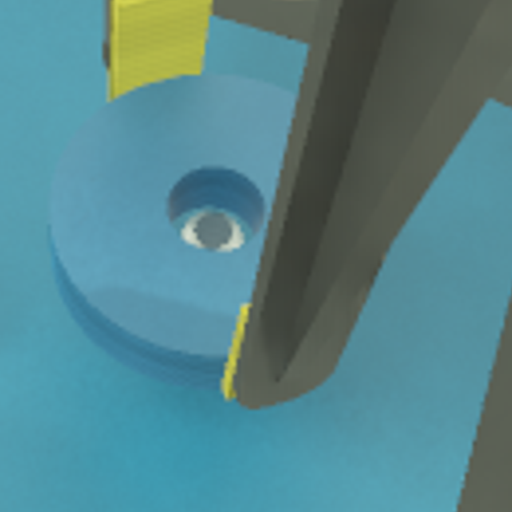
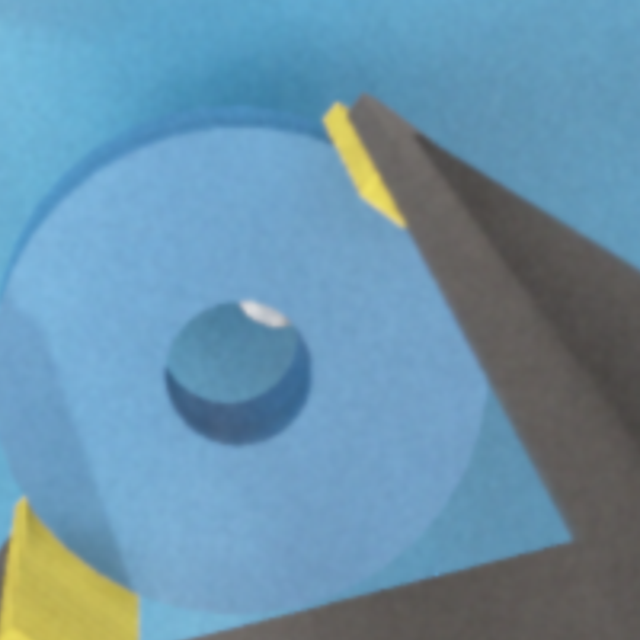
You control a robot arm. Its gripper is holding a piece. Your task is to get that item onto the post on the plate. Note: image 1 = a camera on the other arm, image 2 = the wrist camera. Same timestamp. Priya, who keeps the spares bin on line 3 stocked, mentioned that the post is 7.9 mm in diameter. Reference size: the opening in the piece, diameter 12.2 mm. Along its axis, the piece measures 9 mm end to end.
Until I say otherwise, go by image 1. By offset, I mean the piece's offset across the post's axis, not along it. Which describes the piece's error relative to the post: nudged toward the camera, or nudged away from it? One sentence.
It's nudged toward the camera.

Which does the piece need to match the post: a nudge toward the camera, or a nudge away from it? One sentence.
It needs a nudge away from the camera.
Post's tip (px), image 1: [213, 231]
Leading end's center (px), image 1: [210, 247]
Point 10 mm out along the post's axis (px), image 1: [220, 191]
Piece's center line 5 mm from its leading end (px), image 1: [213, 226]
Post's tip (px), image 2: [280, 289]
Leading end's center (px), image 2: [228, 335]
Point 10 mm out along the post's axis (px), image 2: [292, 330]
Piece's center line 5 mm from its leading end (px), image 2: [234, 355]
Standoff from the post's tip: 5 mm
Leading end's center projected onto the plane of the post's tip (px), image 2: [224, 313]
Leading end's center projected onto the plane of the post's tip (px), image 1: [207, 267]
